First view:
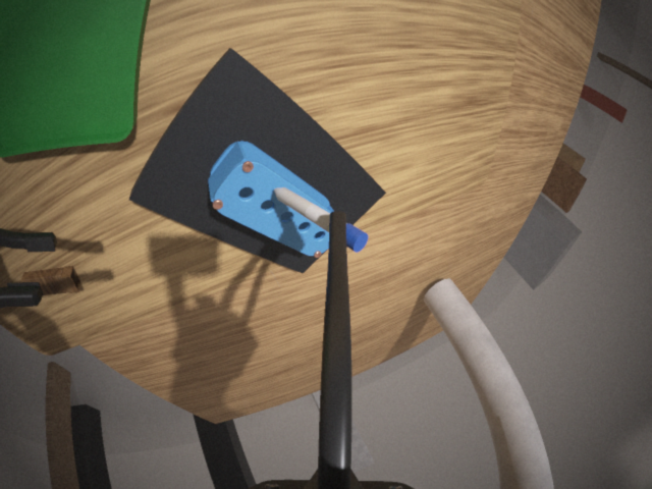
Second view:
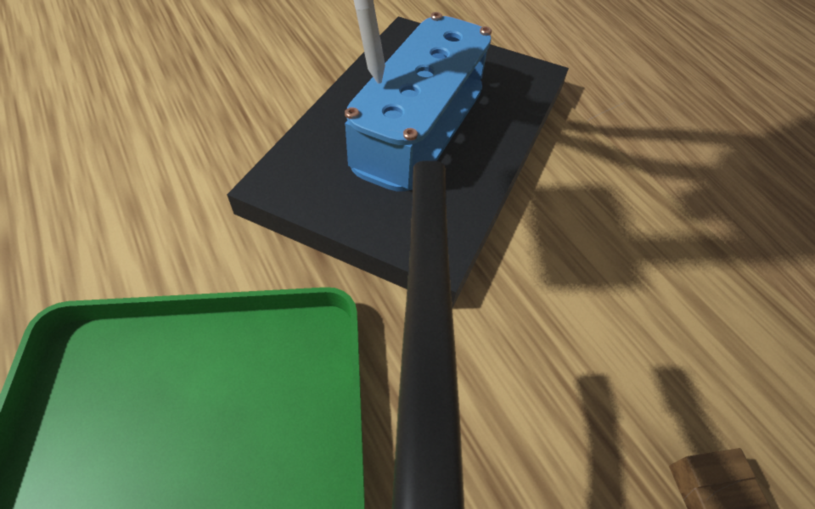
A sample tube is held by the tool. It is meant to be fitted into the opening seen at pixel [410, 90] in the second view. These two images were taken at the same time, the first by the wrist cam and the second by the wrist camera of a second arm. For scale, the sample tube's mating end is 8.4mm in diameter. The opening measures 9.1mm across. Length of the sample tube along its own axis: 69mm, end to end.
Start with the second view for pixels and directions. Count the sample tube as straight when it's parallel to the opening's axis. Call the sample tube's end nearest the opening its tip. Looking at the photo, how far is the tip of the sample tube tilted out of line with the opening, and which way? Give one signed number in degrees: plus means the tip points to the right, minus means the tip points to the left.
12°
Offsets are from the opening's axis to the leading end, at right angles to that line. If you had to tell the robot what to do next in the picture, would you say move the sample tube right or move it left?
I'd say move it right.
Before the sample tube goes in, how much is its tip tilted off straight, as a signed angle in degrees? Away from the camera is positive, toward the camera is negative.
-16°
